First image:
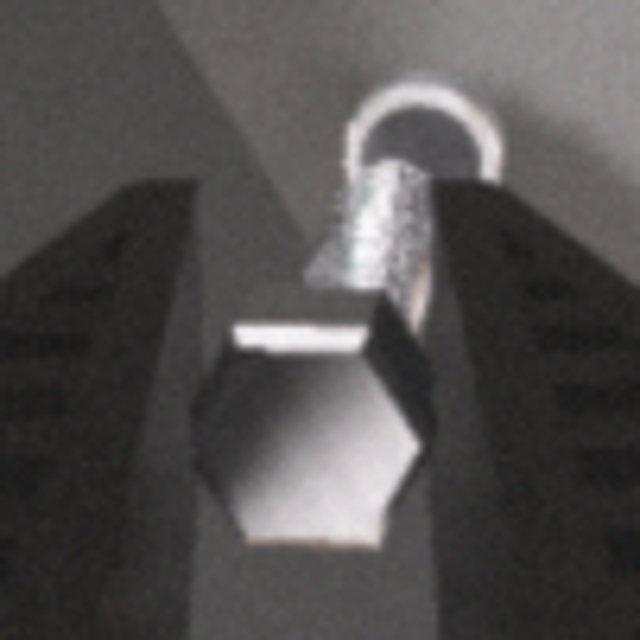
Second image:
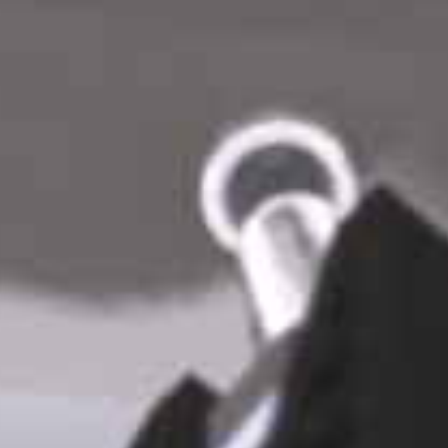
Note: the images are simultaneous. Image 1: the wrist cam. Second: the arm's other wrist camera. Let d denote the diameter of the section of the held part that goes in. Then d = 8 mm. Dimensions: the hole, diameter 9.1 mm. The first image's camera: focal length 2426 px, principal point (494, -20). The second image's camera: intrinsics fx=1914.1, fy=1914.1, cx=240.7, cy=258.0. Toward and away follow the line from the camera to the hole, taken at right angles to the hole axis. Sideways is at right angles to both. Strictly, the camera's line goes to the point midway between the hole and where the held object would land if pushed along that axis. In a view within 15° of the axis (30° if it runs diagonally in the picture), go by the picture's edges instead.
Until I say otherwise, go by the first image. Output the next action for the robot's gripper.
It's lined up and straight, so guide it straight in.

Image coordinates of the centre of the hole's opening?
(420, 164)

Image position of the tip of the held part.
(393, 216)

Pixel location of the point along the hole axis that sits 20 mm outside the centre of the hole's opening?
(384, 258)

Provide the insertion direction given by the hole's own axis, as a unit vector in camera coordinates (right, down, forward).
[0.09, -0.23, 0.97]

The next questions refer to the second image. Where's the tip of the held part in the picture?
(294, 244)

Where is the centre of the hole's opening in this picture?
(279, 196)

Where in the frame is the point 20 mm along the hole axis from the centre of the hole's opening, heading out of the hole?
(298, 293)

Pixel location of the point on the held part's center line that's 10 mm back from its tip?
(305, 297)

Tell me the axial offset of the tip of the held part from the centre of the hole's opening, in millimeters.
12 mm

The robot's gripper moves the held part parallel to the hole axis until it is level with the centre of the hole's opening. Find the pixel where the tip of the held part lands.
(283, 192)

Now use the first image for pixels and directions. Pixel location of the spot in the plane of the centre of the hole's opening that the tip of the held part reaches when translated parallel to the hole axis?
(414, 164)
